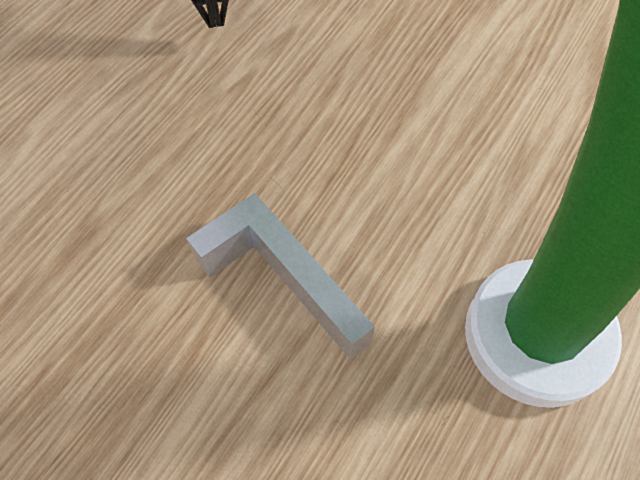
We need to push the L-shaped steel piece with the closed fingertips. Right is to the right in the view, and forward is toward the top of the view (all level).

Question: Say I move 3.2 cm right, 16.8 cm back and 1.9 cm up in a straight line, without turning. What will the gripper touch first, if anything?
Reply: Nothing
